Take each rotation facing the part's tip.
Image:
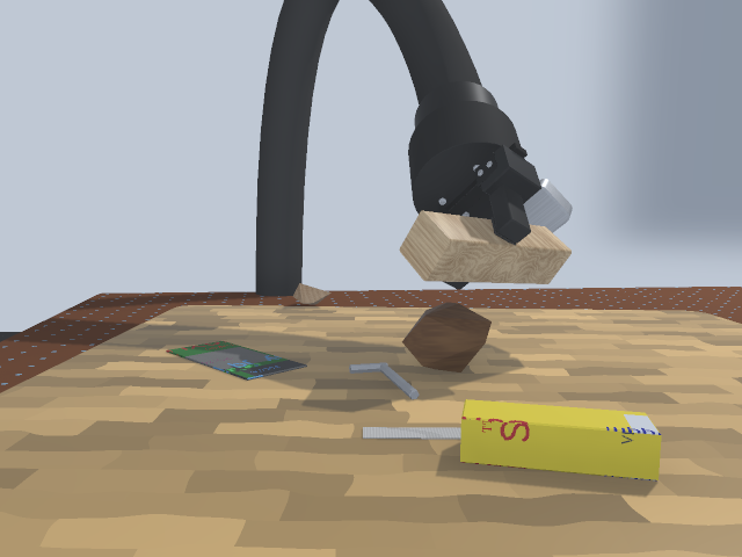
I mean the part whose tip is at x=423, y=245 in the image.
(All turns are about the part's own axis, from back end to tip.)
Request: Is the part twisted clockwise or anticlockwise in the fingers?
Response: anticlockwise
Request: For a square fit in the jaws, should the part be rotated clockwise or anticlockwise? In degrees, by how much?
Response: 16° clockwise
